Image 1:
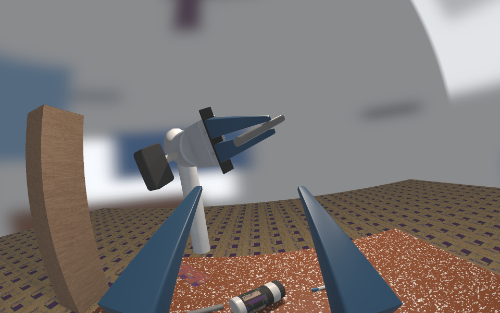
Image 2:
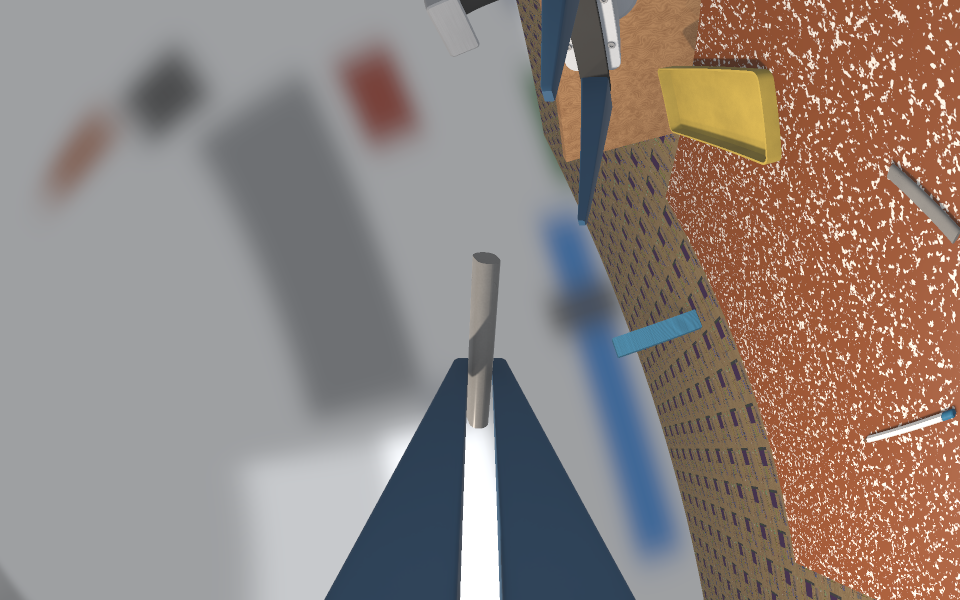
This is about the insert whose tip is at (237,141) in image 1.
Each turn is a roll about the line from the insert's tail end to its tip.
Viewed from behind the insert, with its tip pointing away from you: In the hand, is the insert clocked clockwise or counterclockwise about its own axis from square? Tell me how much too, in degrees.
Clockwise, 16 degrees
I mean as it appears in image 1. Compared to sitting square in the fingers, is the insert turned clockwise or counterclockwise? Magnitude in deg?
Counterclockwise, 16 degrees
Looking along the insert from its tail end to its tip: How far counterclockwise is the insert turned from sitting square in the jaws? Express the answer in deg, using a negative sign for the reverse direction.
-16
